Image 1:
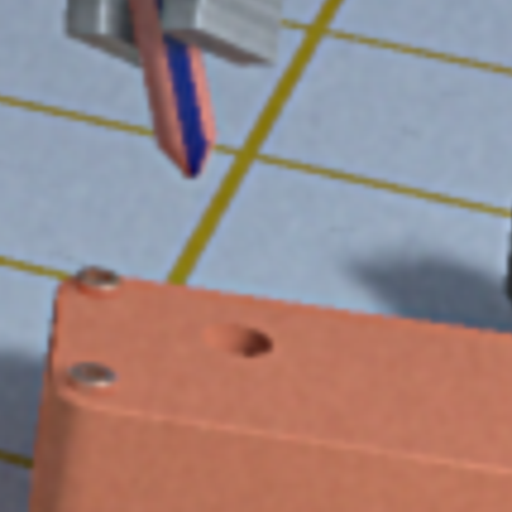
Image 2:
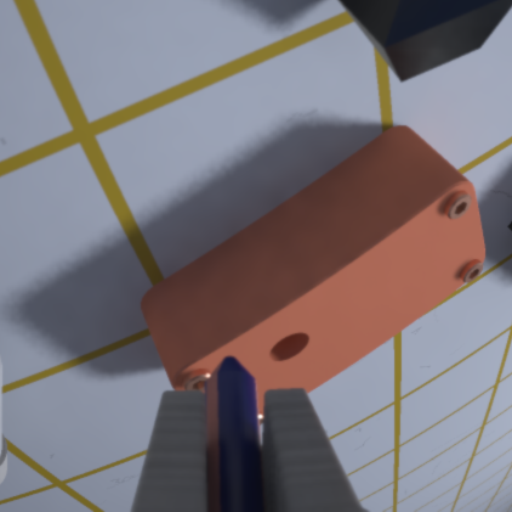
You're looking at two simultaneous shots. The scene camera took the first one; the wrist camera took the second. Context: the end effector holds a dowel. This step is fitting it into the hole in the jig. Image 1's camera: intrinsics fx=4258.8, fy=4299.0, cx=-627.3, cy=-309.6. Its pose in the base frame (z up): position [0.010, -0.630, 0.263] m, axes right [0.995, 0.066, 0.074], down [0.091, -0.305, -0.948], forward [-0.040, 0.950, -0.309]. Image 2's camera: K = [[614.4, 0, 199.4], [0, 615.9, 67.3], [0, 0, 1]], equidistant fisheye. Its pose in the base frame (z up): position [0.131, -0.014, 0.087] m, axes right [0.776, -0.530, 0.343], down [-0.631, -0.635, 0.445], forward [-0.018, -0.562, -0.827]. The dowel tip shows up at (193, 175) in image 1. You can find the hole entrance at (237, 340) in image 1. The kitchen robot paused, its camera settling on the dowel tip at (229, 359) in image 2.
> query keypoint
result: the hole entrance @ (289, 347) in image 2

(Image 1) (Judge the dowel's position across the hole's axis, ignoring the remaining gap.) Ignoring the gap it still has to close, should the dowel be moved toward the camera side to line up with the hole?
Yes

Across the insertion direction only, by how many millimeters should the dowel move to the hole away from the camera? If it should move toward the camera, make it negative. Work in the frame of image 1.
-25 mm

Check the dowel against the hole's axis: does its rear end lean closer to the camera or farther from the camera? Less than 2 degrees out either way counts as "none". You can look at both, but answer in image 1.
Farther

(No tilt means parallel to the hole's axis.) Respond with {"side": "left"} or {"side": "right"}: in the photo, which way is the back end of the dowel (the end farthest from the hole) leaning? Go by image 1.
{"side": "left"}
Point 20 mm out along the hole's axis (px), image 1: (259, 197)
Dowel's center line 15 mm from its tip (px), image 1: (172, 66)
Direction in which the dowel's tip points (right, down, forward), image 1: [0.20, 0.97, 0.10]
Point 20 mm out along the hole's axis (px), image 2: (334, 422)
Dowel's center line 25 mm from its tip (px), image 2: (234, 497)
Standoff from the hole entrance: 11 mm
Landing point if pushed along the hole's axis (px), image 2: (207, 314)
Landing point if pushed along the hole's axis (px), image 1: (182, 248)
